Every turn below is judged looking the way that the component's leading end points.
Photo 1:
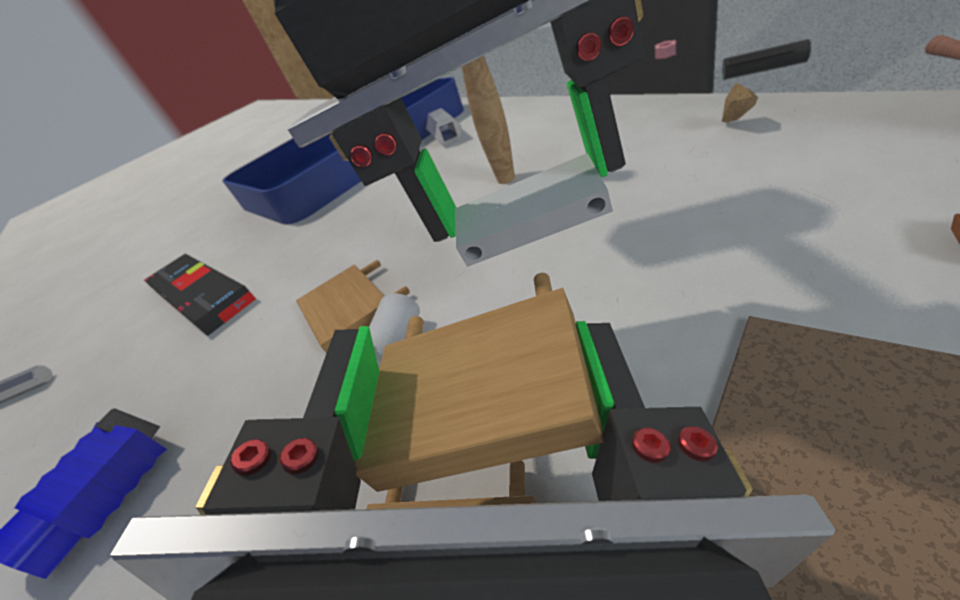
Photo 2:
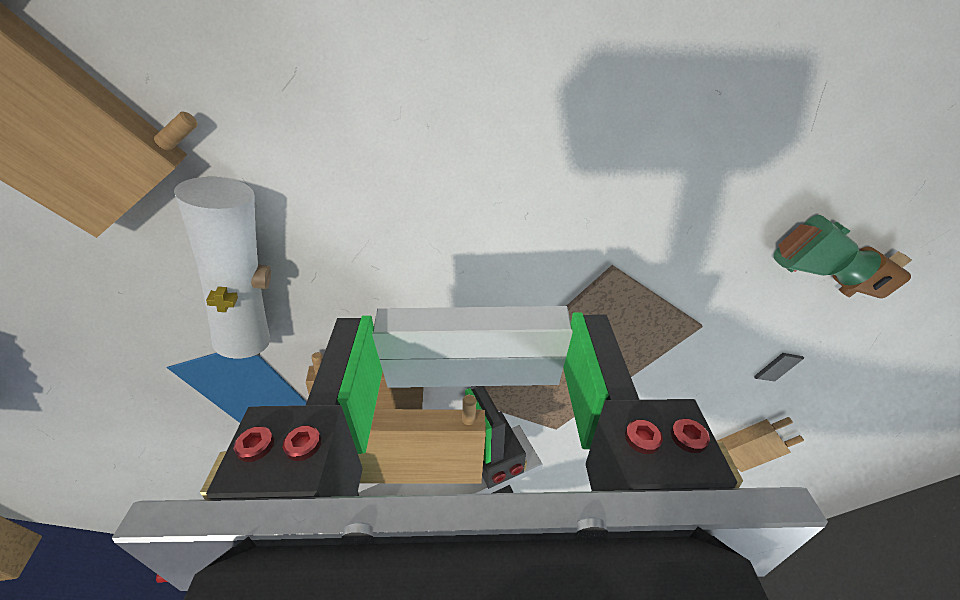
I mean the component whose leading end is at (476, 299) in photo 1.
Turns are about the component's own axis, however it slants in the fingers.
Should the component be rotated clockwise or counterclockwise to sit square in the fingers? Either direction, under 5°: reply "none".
clockwise

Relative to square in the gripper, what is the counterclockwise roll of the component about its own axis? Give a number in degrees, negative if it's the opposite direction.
23

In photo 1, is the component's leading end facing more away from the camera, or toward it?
away
